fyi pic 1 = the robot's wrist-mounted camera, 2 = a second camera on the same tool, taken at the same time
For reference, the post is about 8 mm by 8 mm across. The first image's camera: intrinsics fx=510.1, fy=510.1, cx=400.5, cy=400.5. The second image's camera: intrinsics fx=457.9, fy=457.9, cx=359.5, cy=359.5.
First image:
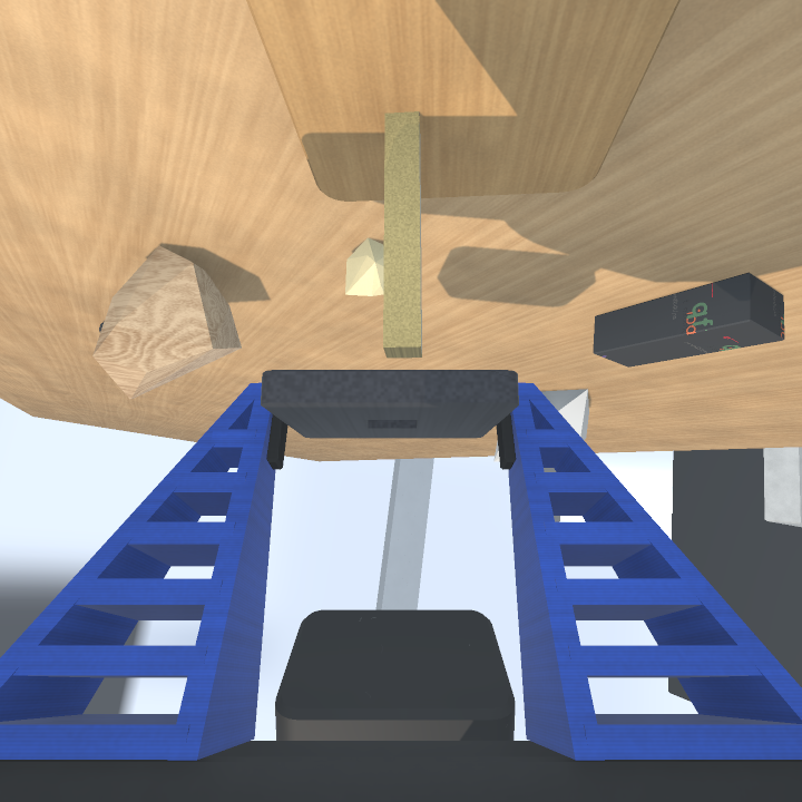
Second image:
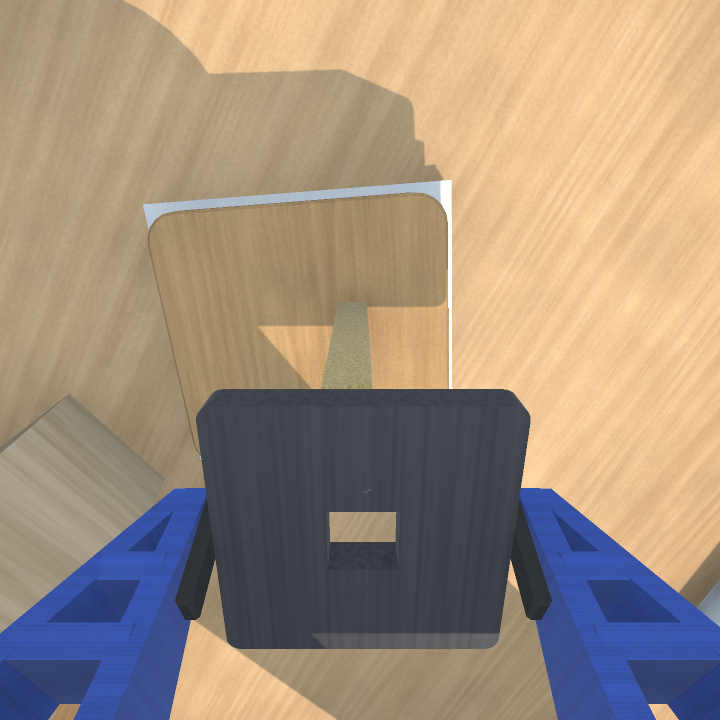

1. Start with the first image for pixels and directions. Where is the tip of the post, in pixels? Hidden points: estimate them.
(403, 352)

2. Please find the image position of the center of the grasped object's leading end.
(392, 397)

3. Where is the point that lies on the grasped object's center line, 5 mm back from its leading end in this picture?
(391, 422)

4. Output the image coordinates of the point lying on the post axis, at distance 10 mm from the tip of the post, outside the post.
(403, 397)

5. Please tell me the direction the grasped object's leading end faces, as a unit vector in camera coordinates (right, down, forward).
[0.00, -0.98, 0.21]

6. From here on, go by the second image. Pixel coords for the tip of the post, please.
(348, 408)

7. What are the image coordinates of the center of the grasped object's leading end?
(362, 515)

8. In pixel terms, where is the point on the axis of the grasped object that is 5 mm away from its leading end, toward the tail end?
(363, 540)

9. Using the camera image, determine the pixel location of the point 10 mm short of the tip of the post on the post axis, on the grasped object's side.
(346, 440)

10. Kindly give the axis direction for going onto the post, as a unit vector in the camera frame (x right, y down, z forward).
[0.00, -0.35, 0.94]

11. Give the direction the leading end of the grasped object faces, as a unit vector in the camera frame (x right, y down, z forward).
[0.00, -0.35, 0.94]

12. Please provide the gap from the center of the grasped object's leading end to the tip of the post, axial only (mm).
12 mm

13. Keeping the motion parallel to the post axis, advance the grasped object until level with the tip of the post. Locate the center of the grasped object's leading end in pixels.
(362, 466)

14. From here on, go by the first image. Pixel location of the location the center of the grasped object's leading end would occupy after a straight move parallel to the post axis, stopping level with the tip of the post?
(392, 336)

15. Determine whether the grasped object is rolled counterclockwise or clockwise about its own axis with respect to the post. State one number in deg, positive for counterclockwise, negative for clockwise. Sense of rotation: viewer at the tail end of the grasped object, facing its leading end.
-4

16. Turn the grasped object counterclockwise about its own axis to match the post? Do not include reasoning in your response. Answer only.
Yes

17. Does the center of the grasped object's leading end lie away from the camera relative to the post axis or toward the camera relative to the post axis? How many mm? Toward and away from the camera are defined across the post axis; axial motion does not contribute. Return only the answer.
Toward, 11 mm

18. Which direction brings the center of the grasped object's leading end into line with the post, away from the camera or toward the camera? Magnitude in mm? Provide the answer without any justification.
Away, 11 mm
